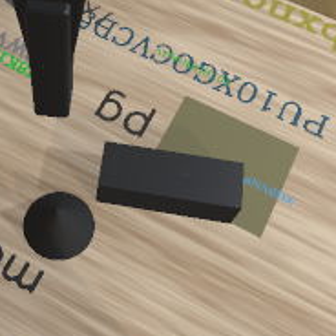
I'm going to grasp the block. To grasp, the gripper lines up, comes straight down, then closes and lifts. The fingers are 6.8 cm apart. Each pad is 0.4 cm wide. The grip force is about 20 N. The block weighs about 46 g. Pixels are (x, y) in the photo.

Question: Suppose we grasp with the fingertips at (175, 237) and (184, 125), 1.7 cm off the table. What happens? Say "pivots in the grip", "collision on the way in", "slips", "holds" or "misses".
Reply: holds
